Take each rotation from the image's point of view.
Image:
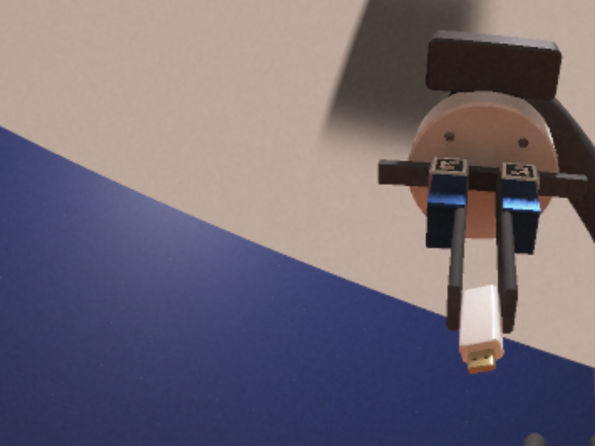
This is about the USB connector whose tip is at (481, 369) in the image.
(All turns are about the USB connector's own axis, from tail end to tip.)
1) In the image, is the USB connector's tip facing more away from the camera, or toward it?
toward
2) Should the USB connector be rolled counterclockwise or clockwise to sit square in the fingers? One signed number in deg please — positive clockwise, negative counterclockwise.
18
